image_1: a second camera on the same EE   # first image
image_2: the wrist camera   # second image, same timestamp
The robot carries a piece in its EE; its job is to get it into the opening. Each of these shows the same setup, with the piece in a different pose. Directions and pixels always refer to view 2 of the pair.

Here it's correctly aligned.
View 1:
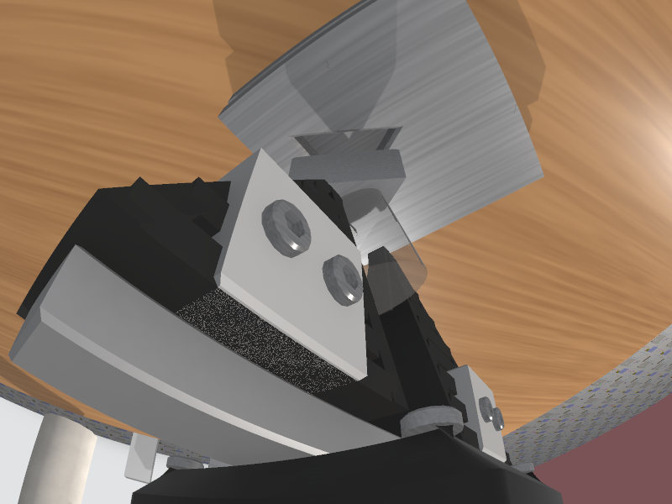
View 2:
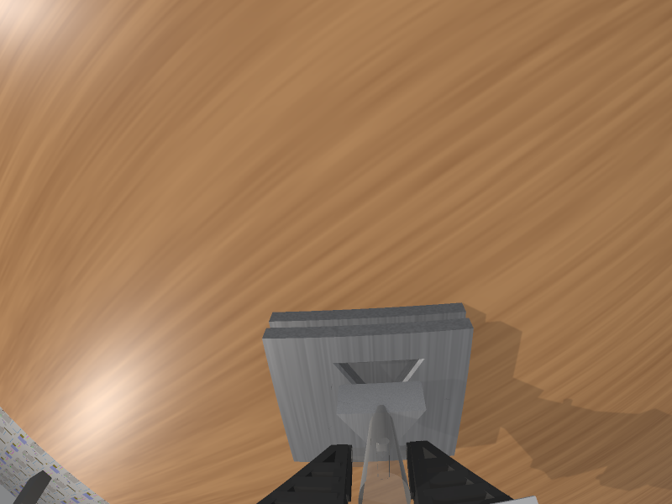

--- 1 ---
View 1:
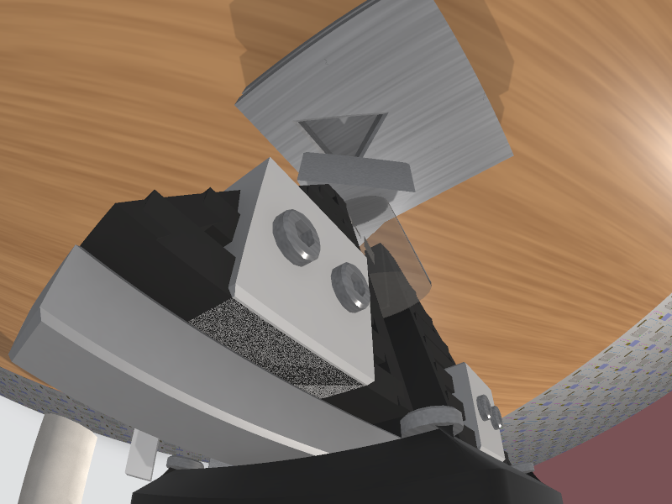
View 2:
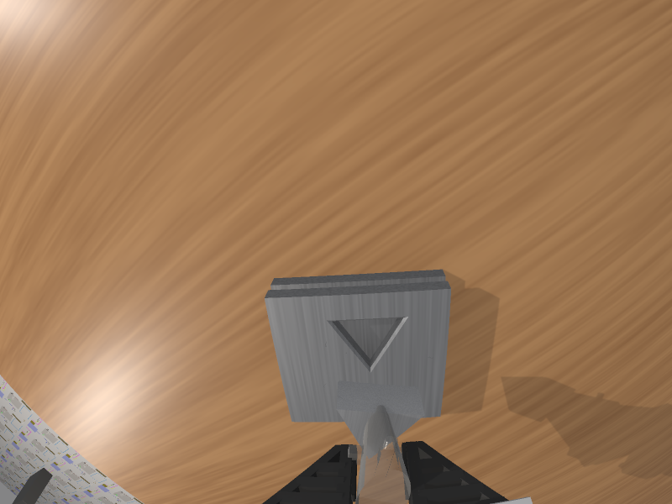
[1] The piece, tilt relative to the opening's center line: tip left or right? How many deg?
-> left, 2°

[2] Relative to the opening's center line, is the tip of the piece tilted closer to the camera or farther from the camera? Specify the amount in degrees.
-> farther, 1°

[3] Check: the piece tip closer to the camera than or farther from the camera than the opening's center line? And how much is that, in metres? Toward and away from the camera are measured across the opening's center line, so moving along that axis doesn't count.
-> farther, 0.0043 m

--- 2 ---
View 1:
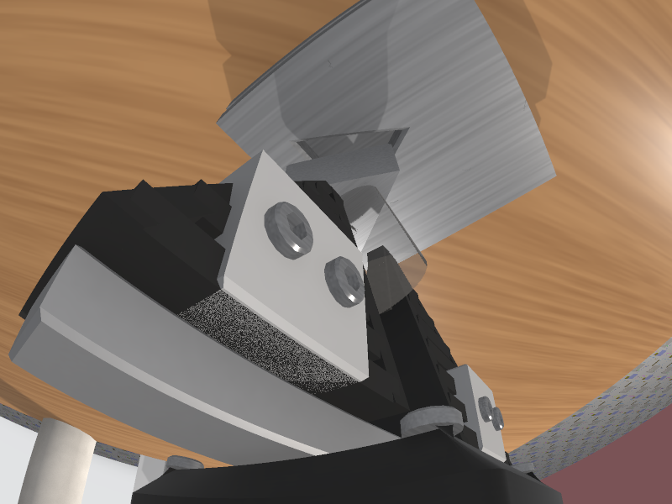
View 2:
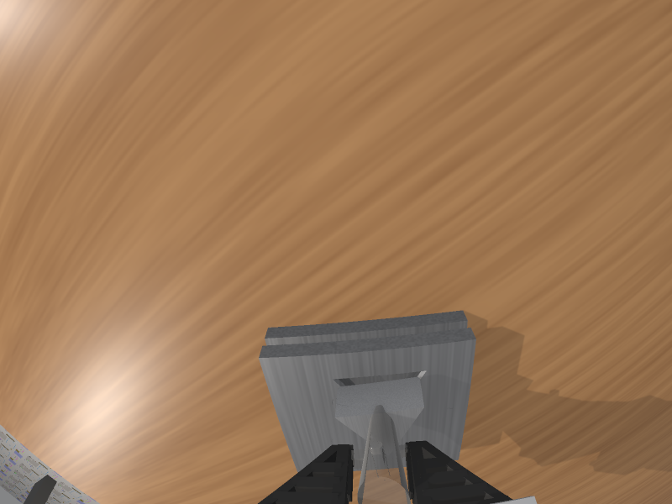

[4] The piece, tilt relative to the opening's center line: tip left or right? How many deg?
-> right, 2°

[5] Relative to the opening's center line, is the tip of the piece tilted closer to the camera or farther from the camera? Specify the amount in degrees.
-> 0°

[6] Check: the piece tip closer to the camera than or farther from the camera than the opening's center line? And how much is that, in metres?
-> closer, 0.0028 m

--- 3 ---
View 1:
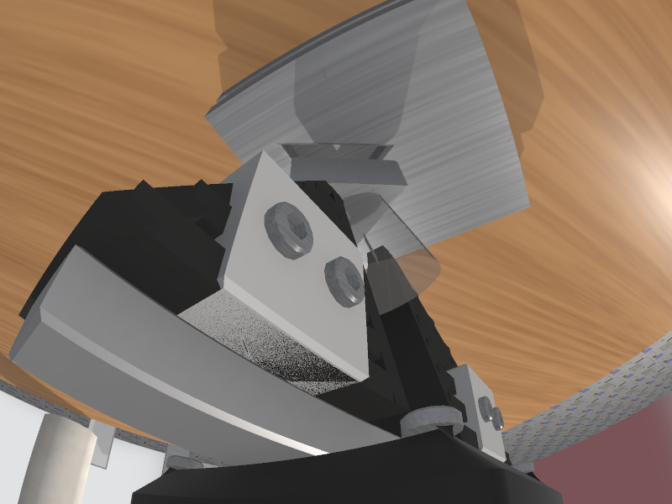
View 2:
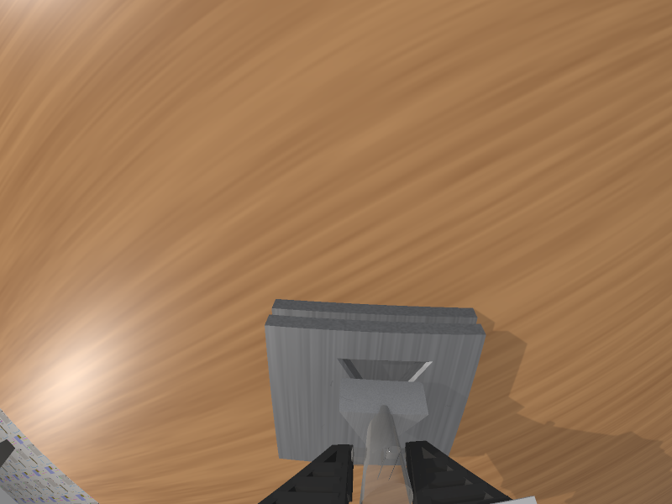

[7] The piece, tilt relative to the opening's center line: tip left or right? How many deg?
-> left, 1°

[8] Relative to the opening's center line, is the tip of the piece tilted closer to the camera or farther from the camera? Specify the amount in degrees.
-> closer, 7°

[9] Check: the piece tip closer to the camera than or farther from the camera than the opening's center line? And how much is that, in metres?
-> farther, 0.0017 m

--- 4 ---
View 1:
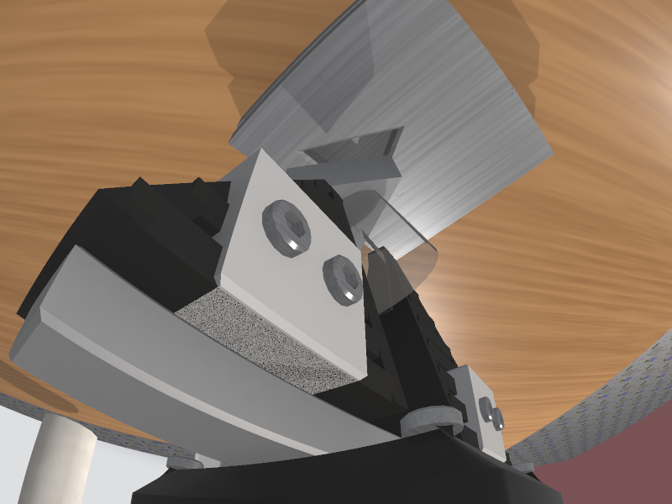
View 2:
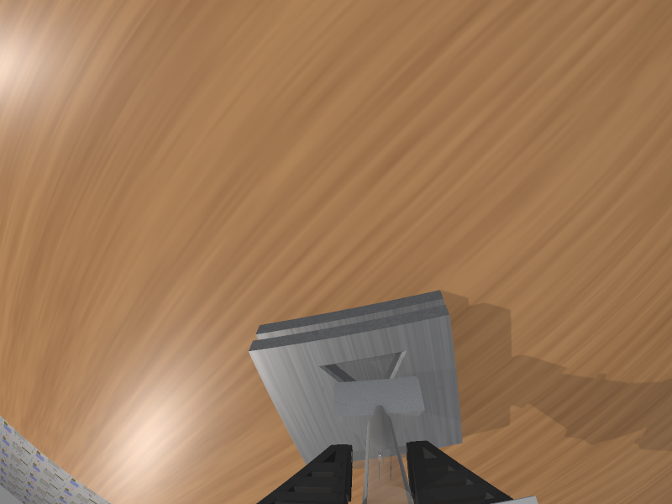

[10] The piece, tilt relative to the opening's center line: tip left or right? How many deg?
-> left, 3°

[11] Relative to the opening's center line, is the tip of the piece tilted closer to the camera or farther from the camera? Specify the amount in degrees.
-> closer, 8°

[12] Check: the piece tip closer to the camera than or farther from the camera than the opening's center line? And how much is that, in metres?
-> closer, 0.0033 m

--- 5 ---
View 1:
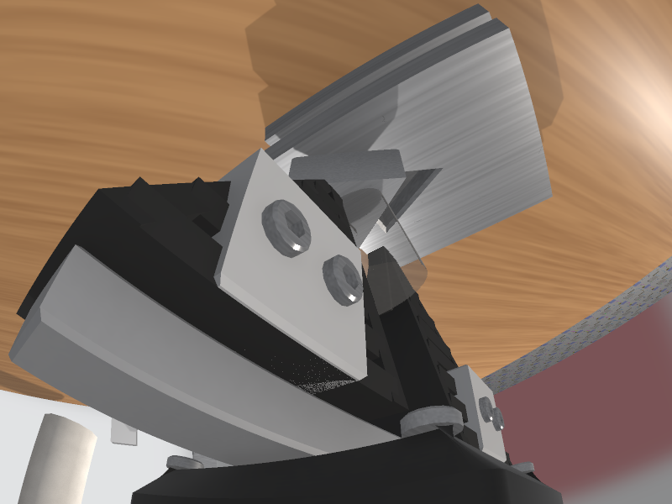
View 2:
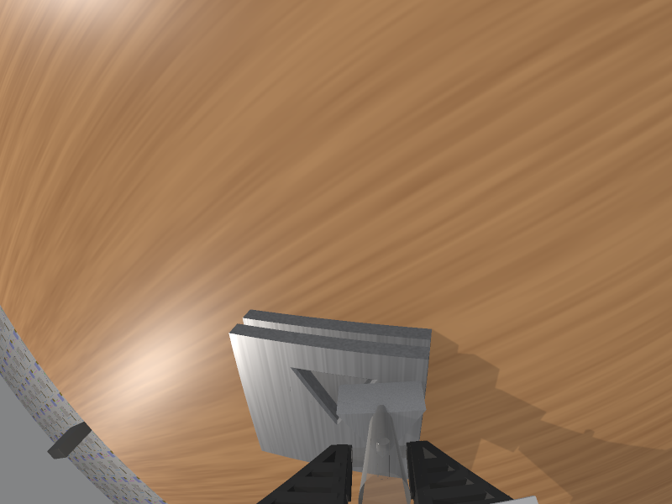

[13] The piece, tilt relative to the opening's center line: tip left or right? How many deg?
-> left, 12°

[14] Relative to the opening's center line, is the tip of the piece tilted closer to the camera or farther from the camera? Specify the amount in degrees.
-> farther, 4°

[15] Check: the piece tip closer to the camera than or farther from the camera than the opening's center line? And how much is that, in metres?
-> closer, 0.0082 m
